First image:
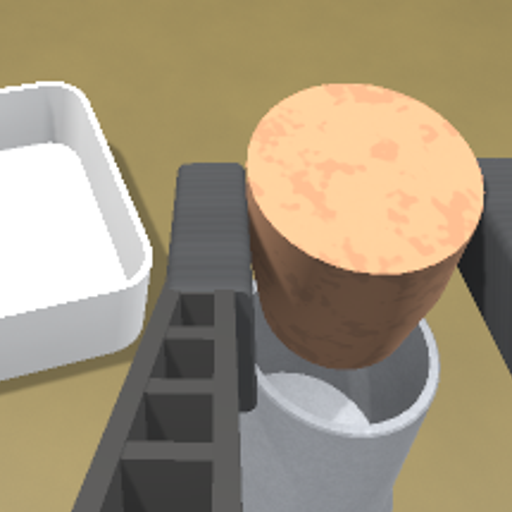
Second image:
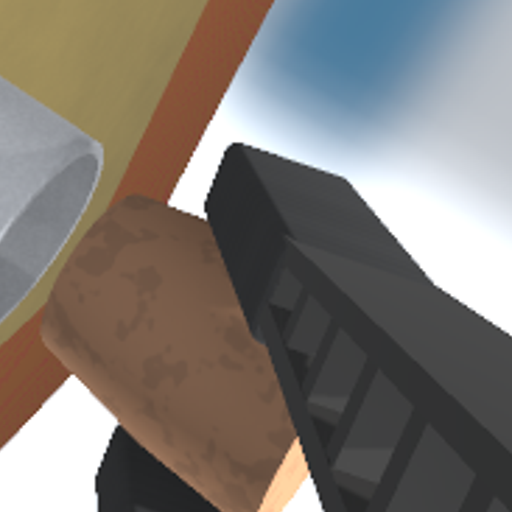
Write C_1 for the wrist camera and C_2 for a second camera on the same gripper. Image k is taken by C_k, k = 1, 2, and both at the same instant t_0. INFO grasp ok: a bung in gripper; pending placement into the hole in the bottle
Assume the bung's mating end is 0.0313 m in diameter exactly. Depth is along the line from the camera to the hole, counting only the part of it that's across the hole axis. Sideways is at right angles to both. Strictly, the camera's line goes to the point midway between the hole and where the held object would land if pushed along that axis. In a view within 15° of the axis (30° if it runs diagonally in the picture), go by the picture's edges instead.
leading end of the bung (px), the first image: (334, 297)
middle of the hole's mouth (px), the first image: (336, 337)
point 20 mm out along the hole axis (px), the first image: (361, 263)
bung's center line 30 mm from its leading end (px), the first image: (358, 192)
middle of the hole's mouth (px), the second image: (32, 246)
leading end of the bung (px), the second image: (97, 271)
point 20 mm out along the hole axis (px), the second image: (148, 331)
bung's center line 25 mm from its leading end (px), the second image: (252, 374)
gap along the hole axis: 9.6 mm
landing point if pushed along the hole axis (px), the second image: (42, 232)
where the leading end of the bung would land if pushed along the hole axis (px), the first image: (322, 332)
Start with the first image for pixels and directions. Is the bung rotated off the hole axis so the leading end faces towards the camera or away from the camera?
away
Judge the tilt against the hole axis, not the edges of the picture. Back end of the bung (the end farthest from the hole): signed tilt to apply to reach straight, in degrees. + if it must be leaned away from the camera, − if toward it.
9°
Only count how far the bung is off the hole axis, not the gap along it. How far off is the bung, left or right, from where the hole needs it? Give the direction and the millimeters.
2.5 mm left
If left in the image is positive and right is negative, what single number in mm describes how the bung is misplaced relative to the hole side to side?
+2.5 mm
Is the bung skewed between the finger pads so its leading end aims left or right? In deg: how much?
left, 4°
